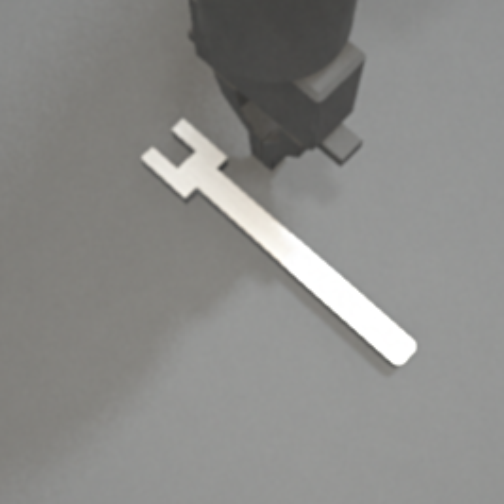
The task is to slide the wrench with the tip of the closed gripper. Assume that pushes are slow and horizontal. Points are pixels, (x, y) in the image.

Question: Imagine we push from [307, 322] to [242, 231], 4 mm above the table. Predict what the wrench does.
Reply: It slides along with almost no turn.
